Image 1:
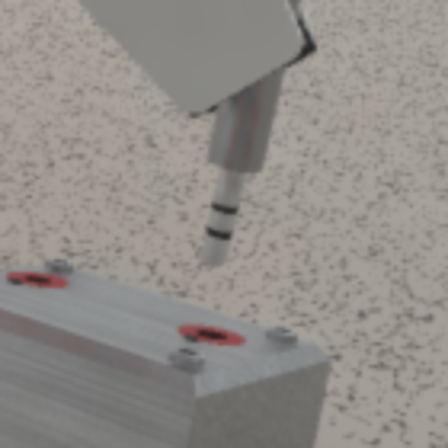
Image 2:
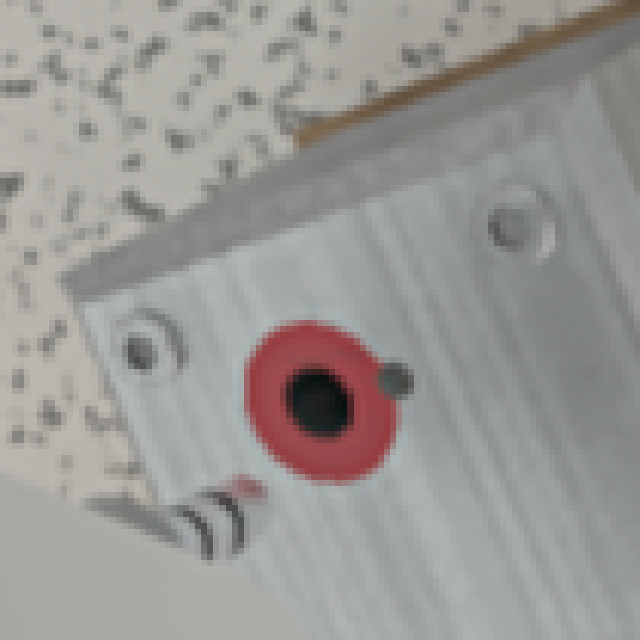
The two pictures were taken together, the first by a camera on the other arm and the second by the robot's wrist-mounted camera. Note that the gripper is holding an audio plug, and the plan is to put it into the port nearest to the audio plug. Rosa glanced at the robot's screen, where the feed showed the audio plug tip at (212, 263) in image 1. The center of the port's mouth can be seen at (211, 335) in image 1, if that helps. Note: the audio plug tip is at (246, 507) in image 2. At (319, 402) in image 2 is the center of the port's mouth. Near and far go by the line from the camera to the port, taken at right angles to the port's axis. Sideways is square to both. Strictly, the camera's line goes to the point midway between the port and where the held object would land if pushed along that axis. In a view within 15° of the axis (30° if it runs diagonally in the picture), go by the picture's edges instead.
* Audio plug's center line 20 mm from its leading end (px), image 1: (244, 119)
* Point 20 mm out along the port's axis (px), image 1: (236, 186)
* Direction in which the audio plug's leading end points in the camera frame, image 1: [-0.16, 0.86, 0.49]
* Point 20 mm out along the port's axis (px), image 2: (140, 541)
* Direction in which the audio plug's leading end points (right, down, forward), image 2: [0.52, -0.05, 0.86]
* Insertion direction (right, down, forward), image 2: [0.55, -0.20, 0.81]
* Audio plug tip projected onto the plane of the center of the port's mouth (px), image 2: (320, 446)
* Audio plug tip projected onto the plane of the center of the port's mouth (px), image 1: (201, 329)

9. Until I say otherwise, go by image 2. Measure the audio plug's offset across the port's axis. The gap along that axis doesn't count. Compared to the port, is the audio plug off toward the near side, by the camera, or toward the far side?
Toward the far side, 1.7 mm.

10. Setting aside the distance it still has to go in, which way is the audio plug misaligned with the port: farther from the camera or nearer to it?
Farther

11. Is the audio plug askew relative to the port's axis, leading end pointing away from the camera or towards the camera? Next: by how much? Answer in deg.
Away, 7.4°

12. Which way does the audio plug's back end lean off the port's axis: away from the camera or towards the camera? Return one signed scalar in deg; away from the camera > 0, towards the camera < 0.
-7.4
